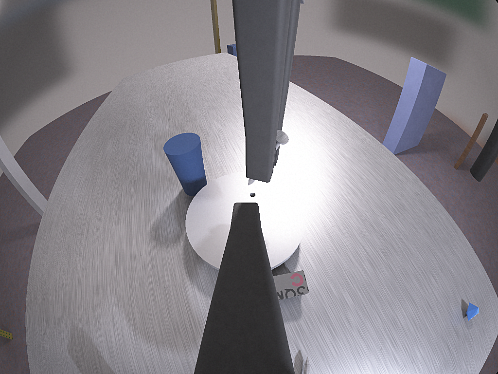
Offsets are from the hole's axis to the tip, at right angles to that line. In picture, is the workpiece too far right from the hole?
No

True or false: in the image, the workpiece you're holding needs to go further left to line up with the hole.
False

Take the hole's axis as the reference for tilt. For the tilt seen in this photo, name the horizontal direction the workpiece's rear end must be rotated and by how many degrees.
Left, 19°

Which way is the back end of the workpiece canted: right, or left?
It's canted right.

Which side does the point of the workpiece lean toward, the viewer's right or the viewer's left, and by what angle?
The viewer's left, 19°

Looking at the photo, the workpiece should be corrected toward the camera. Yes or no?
No

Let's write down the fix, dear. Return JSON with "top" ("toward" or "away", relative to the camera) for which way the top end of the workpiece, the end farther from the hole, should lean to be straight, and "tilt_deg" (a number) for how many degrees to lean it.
{"top": "away", "tilt_deg": 15}
